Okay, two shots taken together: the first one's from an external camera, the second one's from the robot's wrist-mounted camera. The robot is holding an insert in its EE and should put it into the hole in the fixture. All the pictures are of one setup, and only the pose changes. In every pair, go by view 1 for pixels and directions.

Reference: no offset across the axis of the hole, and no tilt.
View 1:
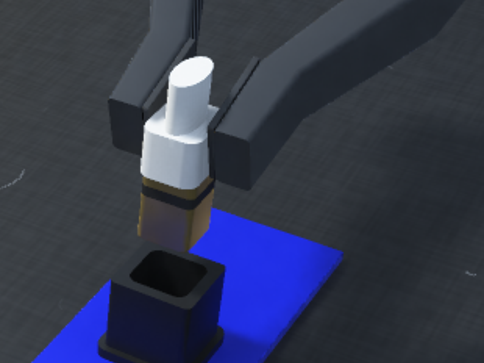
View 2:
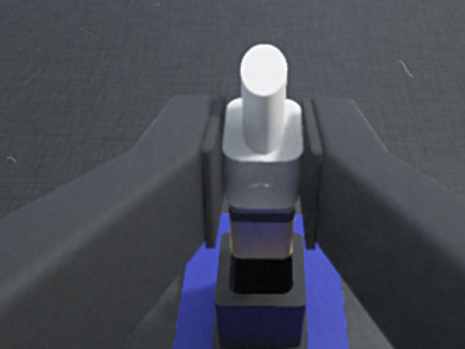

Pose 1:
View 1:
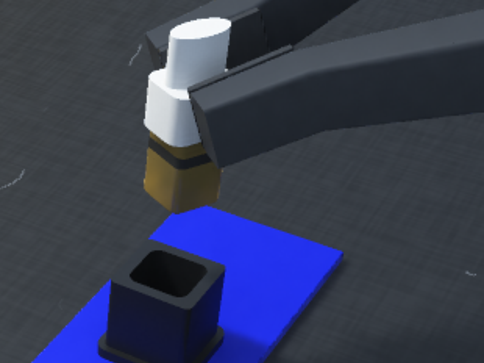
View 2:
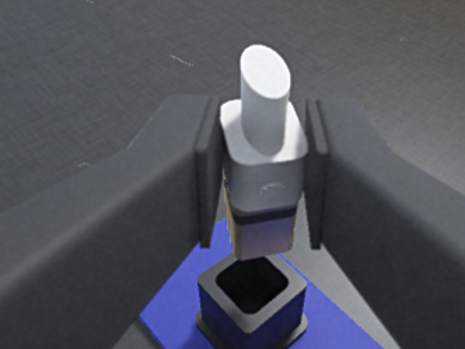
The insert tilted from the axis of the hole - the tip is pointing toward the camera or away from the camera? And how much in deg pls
1° toward
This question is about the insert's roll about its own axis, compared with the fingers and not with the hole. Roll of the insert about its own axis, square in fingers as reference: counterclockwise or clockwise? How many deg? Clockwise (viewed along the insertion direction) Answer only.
14° counterclockwise
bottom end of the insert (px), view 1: (180, 195)
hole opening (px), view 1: (168, 273)
